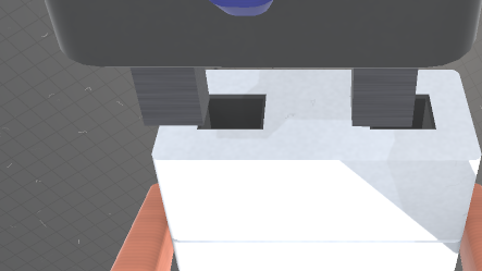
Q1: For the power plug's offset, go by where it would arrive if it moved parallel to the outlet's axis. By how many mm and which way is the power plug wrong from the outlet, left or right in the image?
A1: 4.5 mm left
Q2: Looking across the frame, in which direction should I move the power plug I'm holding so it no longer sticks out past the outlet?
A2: To the right.
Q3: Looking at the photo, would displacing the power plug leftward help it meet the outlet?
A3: No
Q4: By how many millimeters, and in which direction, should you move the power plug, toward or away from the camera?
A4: 9.6 mm away from the camera
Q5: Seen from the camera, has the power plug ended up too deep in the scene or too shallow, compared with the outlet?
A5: Too shallow
